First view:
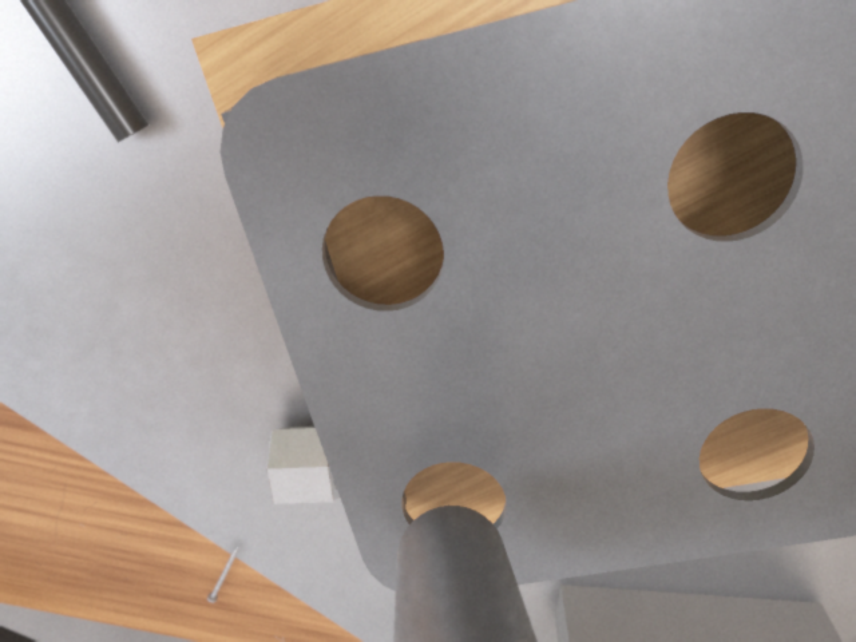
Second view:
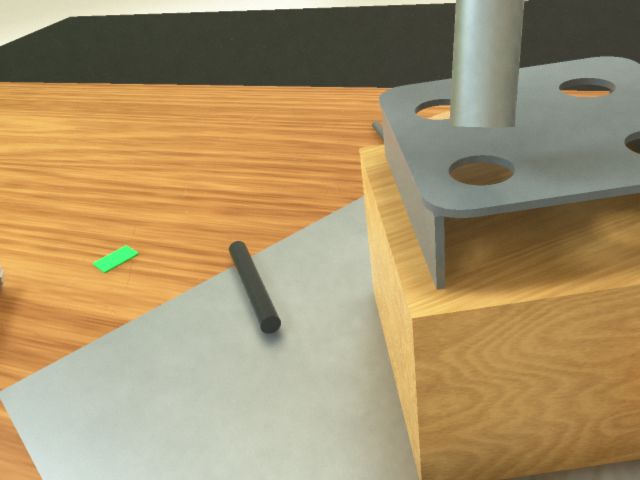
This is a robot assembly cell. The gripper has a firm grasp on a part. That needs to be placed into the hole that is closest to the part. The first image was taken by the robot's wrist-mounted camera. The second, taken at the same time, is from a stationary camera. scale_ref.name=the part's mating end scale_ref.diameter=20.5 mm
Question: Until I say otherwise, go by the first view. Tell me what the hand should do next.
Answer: Tilt the part's rear end 4° left and 22° to the far side, pivoting on its tip. Then guide it straight in.
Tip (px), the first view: (451, 558)
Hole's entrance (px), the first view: (453, 505)
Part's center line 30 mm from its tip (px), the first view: (462, 633)
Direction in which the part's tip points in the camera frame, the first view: [-0.02, -0.07, 1.00]
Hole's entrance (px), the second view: (481, 169)
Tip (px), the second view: (481, 126)
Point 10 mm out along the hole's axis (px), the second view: (481, 142)
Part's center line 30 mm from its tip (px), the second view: (487, 28)
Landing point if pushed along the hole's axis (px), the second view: (480, 169)
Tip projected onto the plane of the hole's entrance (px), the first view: (452, 504)
